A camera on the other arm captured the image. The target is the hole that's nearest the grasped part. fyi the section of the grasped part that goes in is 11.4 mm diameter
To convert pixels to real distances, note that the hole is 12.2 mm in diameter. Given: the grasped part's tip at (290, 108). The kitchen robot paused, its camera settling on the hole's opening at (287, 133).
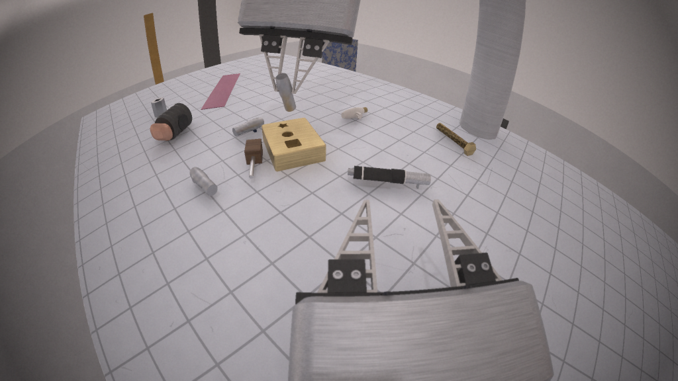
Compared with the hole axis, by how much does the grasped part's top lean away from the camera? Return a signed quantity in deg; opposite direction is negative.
-16.8
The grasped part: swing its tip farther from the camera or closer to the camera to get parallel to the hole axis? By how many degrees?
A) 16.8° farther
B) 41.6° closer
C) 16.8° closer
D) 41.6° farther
C
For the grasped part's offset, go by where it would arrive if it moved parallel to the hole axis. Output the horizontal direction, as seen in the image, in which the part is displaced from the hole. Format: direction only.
right
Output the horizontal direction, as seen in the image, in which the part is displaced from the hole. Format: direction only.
right
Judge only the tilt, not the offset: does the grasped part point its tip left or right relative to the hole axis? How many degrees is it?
right, 10.8°
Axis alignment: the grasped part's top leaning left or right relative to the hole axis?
left
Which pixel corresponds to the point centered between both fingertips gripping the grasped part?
(285, 92)
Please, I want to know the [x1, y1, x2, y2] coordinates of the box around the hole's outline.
[282, 131, 293, 136]
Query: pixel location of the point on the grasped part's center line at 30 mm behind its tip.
(283, 84)
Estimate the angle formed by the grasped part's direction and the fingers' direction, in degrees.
38.3°
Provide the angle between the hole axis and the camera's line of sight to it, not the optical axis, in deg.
61.8°
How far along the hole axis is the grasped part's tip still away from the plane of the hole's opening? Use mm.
29.5 mm
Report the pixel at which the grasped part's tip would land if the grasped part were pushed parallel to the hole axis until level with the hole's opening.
(291, 133)
